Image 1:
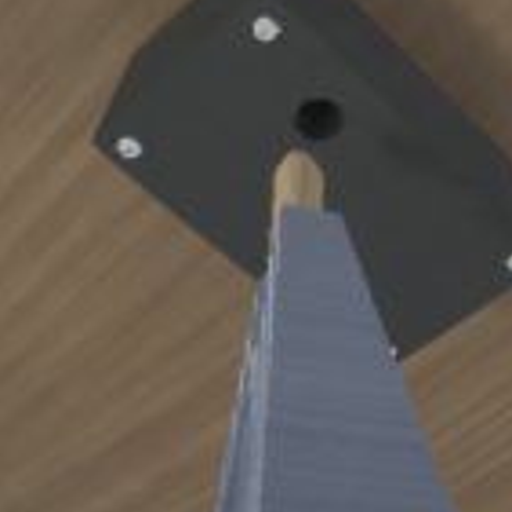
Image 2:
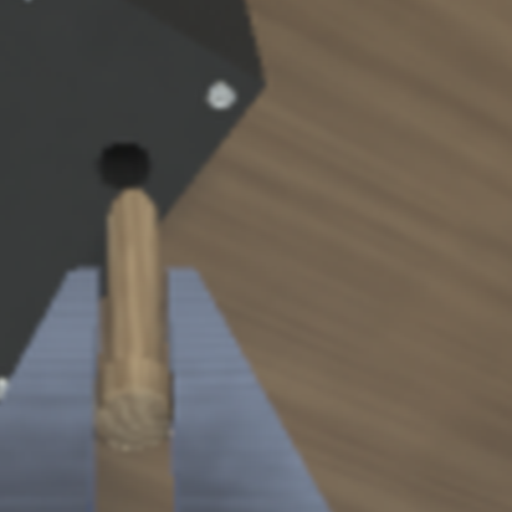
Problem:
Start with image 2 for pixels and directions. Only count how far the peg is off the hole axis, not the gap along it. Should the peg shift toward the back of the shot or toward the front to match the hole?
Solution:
Toward the back
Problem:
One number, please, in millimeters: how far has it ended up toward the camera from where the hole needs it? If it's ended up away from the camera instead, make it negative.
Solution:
+4 mm
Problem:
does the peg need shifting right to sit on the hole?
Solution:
no
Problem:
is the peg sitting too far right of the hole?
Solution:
yes
